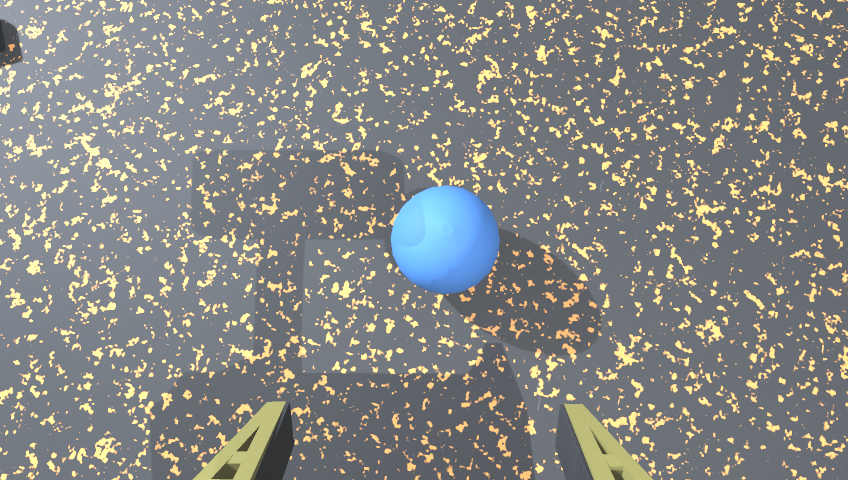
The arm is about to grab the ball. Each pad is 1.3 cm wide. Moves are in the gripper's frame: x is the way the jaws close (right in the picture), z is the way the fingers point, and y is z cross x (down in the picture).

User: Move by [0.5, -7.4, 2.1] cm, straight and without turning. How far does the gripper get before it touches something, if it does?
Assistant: All the way

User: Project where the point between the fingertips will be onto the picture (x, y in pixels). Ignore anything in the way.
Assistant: [449, 104]

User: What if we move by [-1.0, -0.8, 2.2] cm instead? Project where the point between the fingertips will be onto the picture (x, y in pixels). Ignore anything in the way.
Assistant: [389, 348]

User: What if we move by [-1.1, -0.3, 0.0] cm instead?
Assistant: [378, 415]
